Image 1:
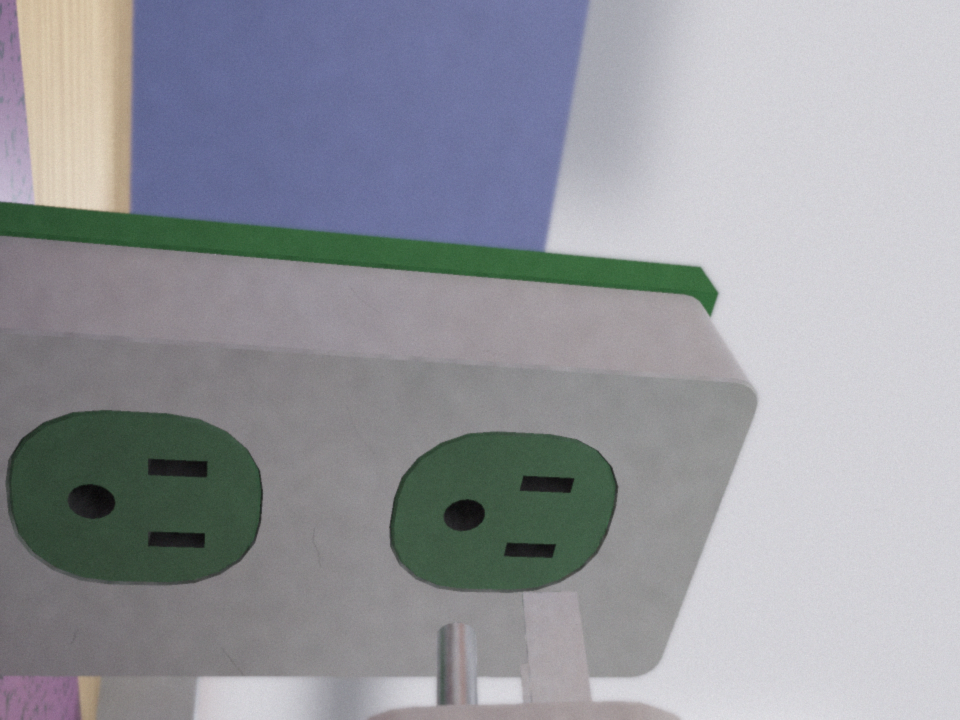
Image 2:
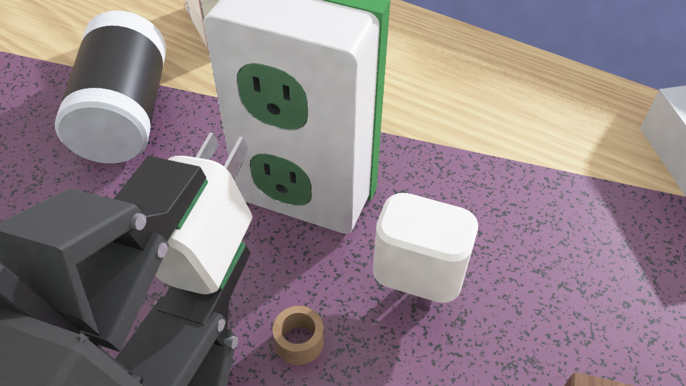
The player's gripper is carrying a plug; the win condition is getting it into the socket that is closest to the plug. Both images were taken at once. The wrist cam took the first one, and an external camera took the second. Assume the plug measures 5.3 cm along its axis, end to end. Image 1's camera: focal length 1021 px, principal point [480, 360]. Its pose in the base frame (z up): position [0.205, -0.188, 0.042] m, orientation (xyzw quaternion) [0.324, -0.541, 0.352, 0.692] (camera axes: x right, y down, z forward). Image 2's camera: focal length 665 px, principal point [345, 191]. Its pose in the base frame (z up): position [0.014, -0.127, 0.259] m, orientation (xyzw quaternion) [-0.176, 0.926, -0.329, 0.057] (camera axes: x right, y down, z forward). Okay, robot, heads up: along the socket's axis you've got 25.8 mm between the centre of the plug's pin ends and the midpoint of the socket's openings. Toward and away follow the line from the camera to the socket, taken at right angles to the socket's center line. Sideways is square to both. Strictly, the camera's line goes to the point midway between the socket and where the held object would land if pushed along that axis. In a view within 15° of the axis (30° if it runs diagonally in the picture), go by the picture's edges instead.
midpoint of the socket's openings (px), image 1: [504, 516]
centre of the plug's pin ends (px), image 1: [504, 631]
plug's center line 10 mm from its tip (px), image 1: [509, 701]
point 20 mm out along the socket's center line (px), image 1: [528, 621]
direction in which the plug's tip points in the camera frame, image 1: [-0.03, -0.57, 0.82]
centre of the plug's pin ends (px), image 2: [233, 148]
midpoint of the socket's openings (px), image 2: [272, 98]
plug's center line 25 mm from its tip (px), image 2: [205, 201]
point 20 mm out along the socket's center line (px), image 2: [249, 132]
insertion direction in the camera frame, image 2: [0.36, -0.72, 0.59]
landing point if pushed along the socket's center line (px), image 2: [263, 104]
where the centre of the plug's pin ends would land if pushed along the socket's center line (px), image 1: [476, 492]

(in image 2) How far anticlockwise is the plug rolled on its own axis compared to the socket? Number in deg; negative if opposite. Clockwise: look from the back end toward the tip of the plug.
10

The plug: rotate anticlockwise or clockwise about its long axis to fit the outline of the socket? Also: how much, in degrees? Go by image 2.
10° clockwise

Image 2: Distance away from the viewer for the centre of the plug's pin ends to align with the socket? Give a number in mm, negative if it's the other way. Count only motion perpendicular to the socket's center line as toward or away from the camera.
-6.4

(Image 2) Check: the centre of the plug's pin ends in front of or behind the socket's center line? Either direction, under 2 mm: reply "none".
behind

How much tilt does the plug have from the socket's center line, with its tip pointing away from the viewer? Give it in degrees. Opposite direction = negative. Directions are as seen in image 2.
-4

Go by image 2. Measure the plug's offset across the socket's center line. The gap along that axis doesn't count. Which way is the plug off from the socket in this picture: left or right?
left
